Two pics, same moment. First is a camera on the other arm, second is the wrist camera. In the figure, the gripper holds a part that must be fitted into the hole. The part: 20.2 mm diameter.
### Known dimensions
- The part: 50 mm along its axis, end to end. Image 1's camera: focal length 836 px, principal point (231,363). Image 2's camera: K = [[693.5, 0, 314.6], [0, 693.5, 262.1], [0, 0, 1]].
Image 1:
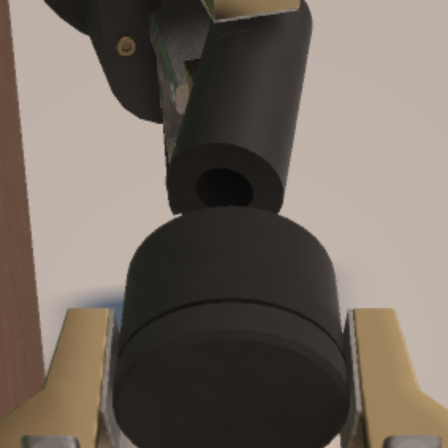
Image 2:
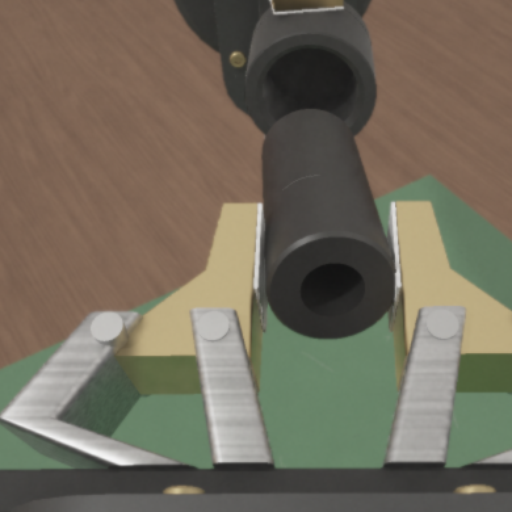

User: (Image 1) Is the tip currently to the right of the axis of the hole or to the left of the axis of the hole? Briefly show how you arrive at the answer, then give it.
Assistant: Tip at (224,191), hole at (231,287)
Gap along the axis ≈ 23.1 mm
Pushed straight in, it lands at (223,287)
Its miss has a component of 7.4 px to the left
Scale that way ≈ 6.64 px/mm
Offset = 7.4 / 6.64 = 1.1 mm
Answer: left
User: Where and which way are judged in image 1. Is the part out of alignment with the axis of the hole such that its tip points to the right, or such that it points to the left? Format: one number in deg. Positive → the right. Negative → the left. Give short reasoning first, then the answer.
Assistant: Tip at (224,191)
30 mm back along its center line: (249,81)
If it were straight, that would be at (225,93)
The difference has a component of 24.0 px to the right
At about 5.25 px/mm, that's 24.0 / 5.25 = 4.6 mm
Its back end leans asin(4.6 / 30) = 9° that way, so its tip points to the left
Answer: -9
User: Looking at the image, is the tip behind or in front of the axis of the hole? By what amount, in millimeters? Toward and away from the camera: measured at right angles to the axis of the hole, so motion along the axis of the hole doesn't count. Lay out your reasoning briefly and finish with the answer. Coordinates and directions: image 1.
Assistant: Image 1: tip at (224,191), hole at (231,287)
Image 2: tip at (309,154), hole at (310,96)
Let g be the gap along the axis, d the offset away from image 1's camera, and s the offset to the right in image 1
s ≈ -1.1 mm
In image 1 it looks 16.1 mm out along the axis: 0.7 g - 0.72 d = 16.1
In image 2 it looks 0.1 mm across the axis (right is positive): -1.0 d - 0.05 s = 0.1
Solving: g = 23.0 mm, d = 0.0 mm
Answer: 0.0 mm
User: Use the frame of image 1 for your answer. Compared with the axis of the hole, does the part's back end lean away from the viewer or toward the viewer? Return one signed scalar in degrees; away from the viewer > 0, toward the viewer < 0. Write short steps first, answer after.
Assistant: Tip at (224,191)
30 mm back along its center line: (249,81)
If it were straight, that would be at (225,93)
The difference has a component of 12.7 px toward the viewer
At about 4.75 px/mm, that's 12.7 / 4.75 = 2.7 mm
Its back end leans asin(2.7 / 30) = 5° that way, so its tip points away from the viewer
Answer: -5
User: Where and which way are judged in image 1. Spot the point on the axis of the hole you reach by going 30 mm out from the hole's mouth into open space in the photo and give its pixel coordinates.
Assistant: (231,166)
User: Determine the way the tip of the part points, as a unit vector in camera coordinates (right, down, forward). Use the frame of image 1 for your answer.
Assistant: [-0.15, 0.80, -0.58]
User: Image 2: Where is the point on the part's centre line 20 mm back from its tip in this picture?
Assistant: (317,198)
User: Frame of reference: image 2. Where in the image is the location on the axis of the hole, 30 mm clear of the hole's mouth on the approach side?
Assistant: (308,168)
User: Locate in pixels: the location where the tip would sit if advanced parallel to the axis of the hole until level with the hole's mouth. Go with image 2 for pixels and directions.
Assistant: (310,100)
